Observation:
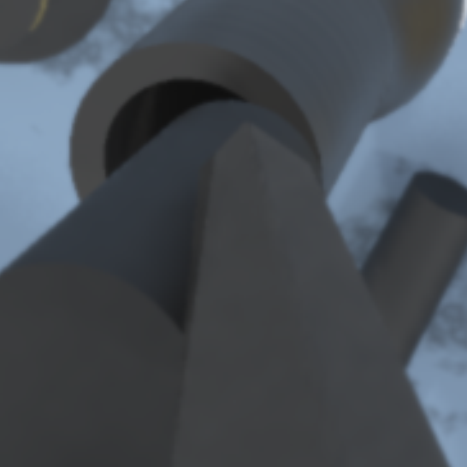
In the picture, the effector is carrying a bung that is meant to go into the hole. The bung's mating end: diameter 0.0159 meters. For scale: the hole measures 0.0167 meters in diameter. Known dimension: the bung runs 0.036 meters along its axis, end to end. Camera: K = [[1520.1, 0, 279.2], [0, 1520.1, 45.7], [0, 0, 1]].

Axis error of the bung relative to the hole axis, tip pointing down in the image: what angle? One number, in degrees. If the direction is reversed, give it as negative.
2

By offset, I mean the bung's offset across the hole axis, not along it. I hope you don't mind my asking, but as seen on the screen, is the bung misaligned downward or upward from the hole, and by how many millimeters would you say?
Upward, 1.4 mm

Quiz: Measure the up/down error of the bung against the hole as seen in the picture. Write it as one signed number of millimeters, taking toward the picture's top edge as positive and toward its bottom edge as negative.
+1.4 mm

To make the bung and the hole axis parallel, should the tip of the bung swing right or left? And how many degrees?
left, 1°

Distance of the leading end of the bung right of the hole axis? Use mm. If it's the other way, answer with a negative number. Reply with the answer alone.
5.7
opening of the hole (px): (193, 168)
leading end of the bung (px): (235, 187)
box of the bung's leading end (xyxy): [150, 100, 323, 271]
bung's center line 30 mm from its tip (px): (108, 347)
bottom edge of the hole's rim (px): (194, 255)
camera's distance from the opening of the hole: 13.4 cm
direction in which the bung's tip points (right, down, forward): [0.25, -0.26, 0.93]
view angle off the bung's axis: 26°
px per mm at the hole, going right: 11.0
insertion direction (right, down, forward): [0.24, -0.29, 0.93]
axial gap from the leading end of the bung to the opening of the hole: 6.5 mm
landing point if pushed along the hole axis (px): (255, 159)
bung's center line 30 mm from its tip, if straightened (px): (113, 360)
